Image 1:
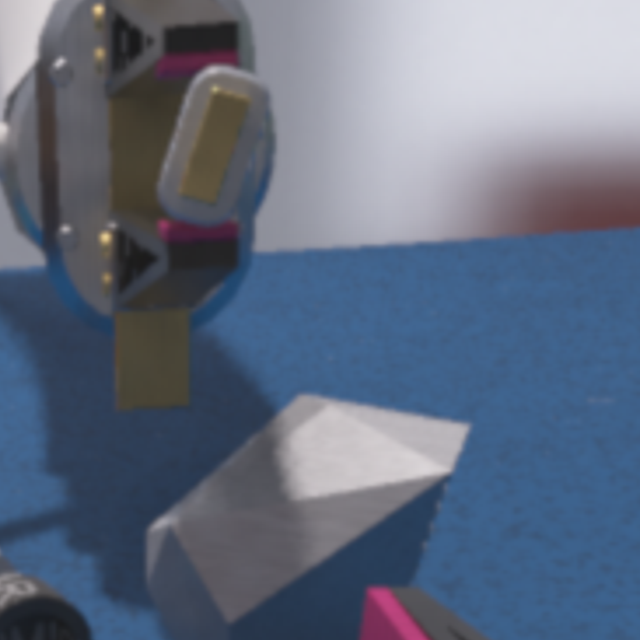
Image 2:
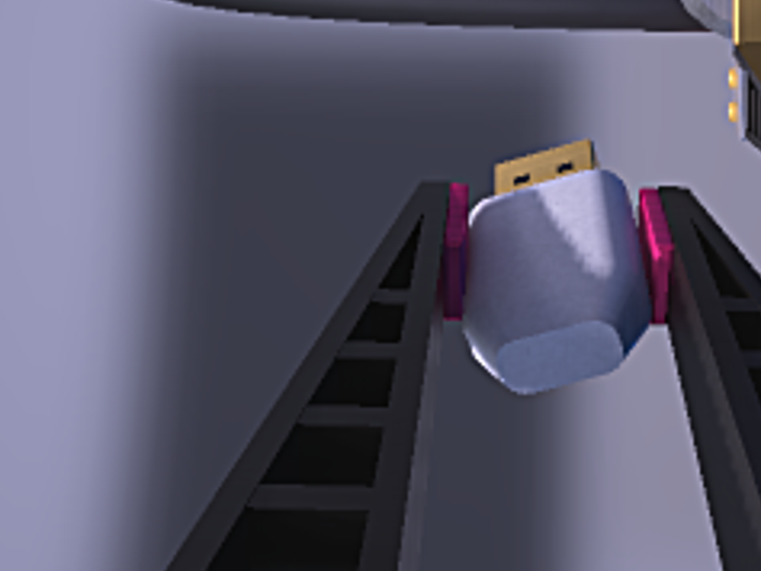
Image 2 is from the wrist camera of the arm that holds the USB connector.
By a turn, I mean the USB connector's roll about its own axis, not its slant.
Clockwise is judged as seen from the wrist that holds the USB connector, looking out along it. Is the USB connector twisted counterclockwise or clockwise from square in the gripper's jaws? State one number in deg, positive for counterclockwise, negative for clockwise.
+19.4

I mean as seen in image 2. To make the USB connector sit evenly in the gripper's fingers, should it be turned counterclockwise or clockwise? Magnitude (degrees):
19.4° clockwise
